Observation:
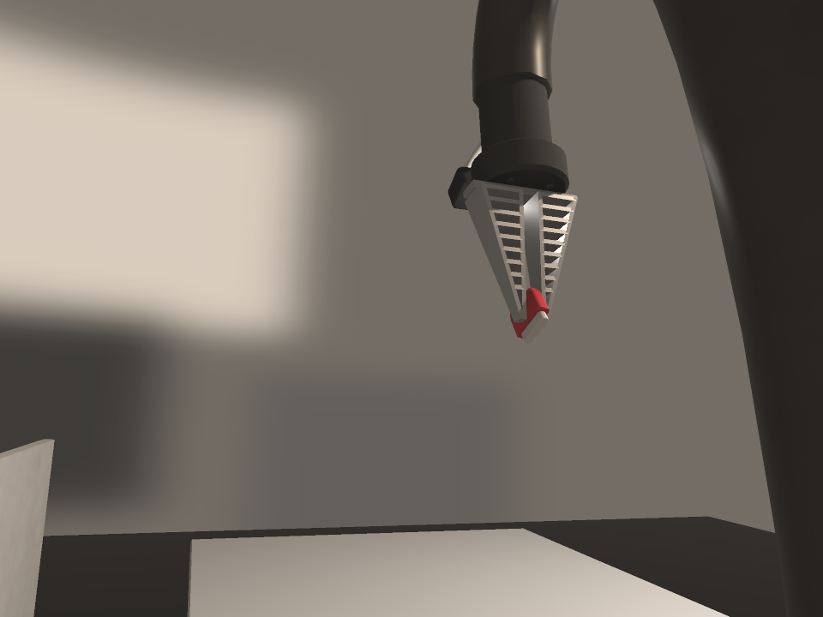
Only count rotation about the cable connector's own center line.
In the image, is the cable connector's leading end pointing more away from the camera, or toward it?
Toward
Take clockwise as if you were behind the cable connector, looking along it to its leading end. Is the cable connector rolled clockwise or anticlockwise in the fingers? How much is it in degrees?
Anticlockwise, 11 deg
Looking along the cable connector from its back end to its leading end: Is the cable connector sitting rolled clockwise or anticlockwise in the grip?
Anticlockwise
